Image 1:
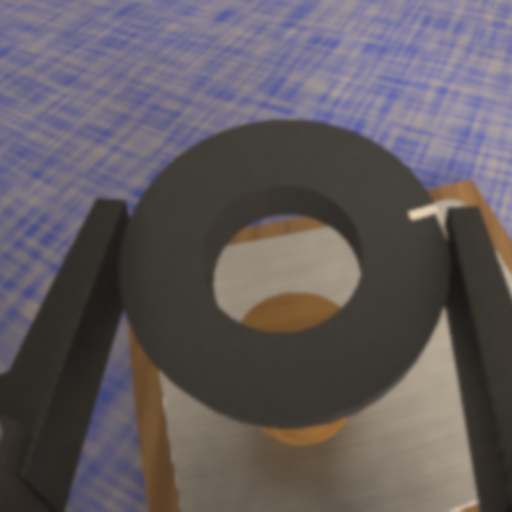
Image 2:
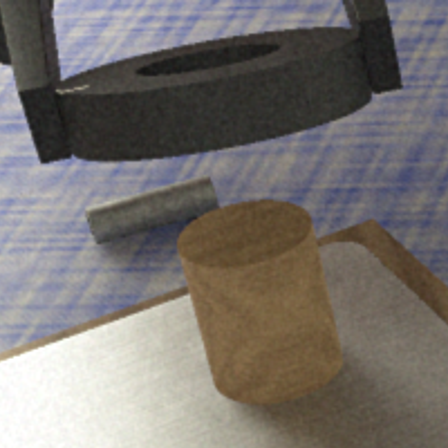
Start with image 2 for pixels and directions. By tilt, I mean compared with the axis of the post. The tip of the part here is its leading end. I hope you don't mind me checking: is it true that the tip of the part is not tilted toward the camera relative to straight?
No

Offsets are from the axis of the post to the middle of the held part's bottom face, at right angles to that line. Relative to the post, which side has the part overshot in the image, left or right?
Right

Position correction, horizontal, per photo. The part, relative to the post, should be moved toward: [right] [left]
Left
